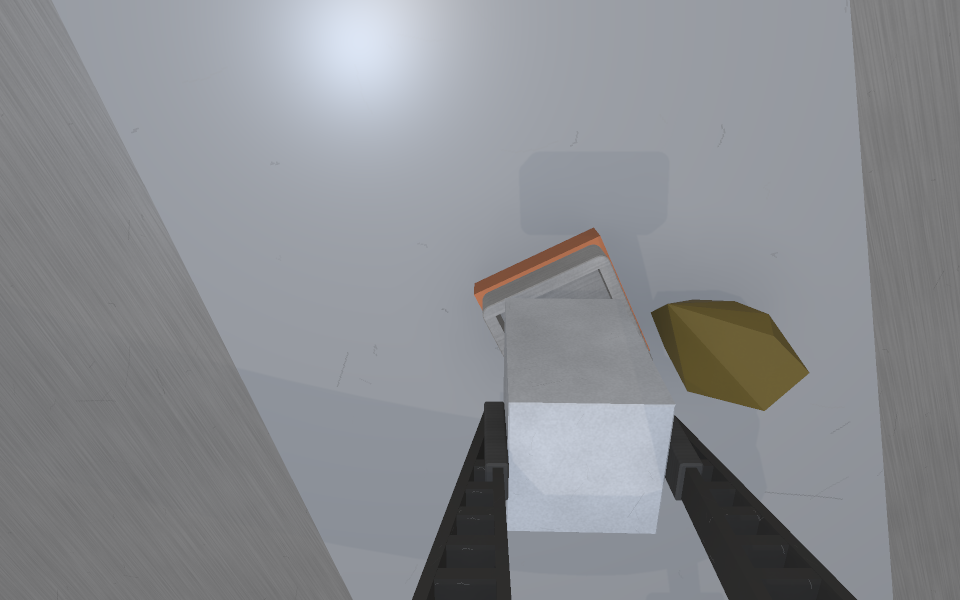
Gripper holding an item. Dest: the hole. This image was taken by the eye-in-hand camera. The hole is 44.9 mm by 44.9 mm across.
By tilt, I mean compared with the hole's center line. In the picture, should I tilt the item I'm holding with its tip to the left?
Yes

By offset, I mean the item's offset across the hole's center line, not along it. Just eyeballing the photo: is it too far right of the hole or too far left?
It's too far left.

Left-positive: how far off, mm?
4.9 mm

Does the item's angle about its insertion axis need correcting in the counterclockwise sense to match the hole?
Yes.

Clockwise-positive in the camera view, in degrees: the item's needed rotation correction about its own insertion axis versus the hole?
-26.4°

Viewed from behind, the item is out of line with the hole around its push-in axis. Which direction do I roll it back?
Counterclockwise
